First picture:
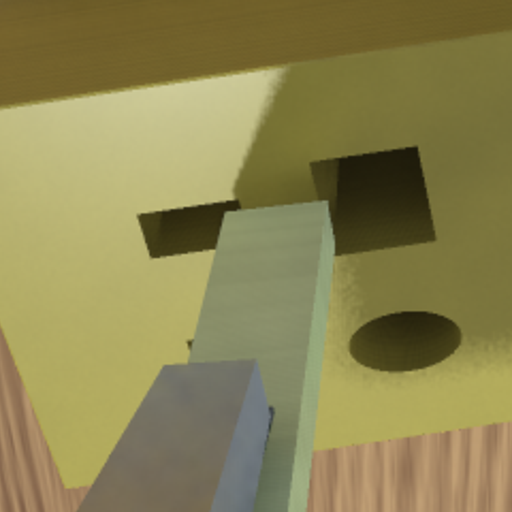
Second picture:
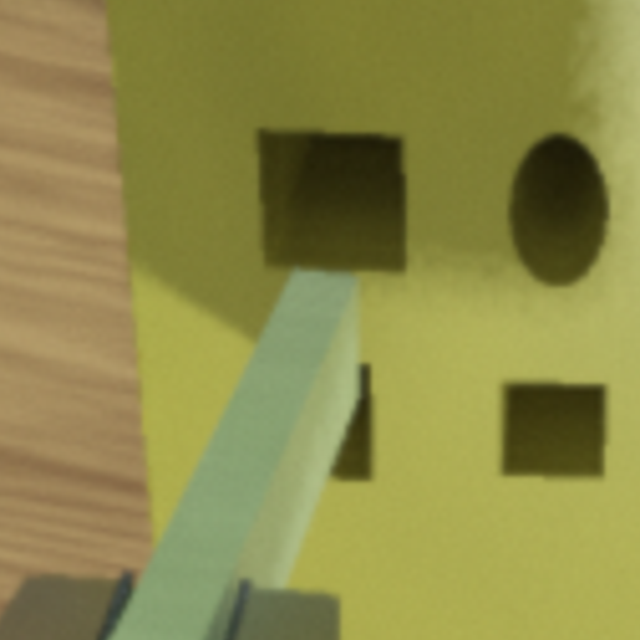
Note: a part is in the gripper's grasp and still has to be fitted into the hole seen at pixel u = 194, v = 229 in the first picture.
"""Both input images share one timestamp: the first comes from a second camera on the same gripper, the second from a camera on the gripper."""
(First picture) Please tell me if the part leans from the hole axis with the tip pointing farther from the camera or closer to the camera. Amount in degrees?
3° farther
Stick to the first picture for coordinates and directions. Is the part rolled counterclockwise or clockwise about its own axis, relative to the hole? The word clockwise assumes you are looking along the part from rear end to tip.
clockwise
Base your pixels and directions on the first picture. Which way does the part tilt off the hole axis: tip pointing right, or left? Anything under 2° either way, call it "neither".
neither
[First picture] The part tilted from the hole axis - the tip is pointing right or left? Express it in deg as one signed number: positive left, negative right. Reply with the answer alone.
-1
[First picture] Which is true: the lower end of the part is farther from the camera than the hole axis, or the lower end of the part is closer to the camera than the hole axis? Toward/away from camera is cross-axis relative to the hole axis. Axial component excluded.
closer
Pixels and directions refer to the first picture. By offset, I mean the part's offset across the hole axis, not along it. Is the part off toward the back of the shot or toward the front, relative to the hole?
Toward the front
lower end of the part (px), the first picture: (280, 228)
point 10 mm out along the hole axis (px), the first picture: (186, 267)
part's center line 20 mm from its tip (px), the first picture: (267, 301)
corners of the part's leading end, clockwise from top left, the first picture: (225, 211), (326, 200), (335, 244), (235, 256)
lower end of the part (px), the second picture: (326, 334)
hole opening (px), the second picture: (340, 422)
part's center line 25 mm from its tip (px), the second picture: (275, 452)
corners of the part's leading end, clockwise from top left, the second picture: (294, 269), (359, 276), (357, 397), (295, 390)
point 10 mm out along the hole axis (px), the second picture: (328, 468)
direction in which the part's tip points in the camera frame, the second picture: [0.05, -0.52, 0.85]
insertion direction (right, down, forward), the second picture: [-0.02, -0.52, 0.85]
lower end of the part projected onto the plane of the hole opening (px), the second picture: (331, 316)
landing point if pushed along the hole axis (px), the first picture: (282, 212)
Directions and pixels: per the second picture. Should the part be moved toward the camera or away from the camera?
away from the camera
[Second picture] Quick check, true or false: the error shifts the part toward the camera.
True
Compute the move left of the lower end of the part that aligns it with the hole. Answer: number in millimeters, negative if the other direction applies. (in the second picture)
-3.6
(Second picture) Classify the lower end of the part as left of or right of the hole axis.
left
